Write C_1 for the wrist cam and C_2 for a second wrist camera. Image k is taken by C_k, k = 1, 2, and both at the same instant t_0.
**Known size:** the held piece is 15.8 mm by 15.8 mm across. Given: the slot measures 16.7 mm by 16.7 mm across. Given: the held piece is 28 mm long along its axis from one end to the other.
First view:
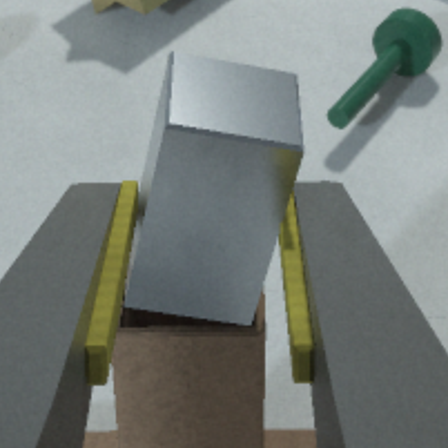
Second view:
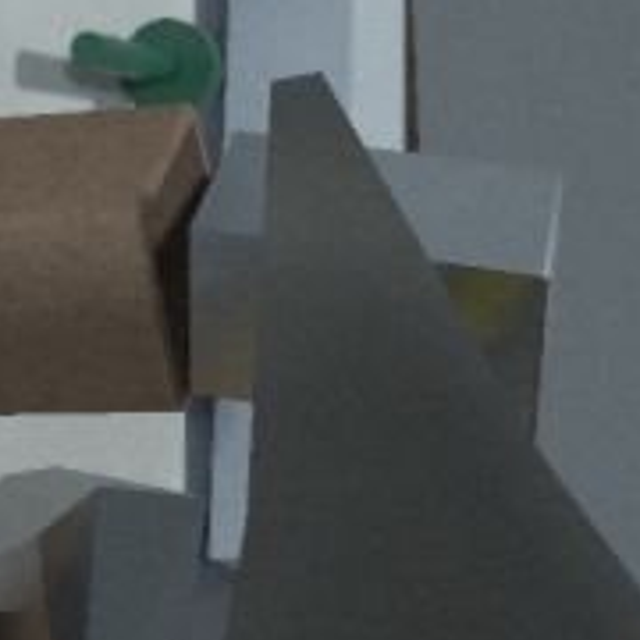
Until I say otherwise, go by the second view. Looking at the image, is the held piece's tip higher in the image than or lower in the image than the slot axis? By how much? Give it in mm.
Lower, 0.5 mm

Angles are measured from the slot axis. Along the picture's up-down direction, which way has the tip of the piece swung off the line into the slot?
Upward

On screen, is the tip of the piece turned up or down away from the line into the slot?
up

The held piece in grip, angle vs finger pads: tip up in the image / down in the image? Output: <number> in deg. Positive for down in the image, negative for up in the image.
-12.3

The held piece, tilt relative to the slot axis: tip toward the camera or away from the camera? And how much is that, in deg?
Toward, 6.3 degrees

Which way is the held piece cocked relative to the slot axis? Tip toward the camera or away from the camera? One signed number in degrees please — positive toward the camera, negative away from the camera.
6.3
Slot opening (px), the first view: [189, 280]
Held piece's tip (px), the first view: [188, 275]
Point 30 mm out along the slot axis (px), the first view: [183, 86]
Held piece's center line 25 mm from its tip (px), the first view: [229, 118]
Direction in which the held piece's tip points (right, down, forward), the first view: [-0.22, 0.81, 0.54]
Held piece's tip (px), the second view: [207, 257]
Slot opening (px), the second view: [190, 252]
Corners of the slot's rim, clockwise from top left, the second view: [193, 118], [232, 283], [186, 395], [143, 218]
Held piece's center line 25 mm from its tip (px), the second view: [511, 301]
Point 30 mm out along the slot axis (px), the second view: [550, 235]
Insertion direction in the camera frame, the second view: [-0.94, 0.10, 0.33]
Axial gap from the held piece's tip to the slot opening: 1.7 mm
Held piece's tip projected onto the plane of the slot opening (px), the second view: [187, 258]
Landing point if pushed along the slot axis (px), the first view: [188, 285]
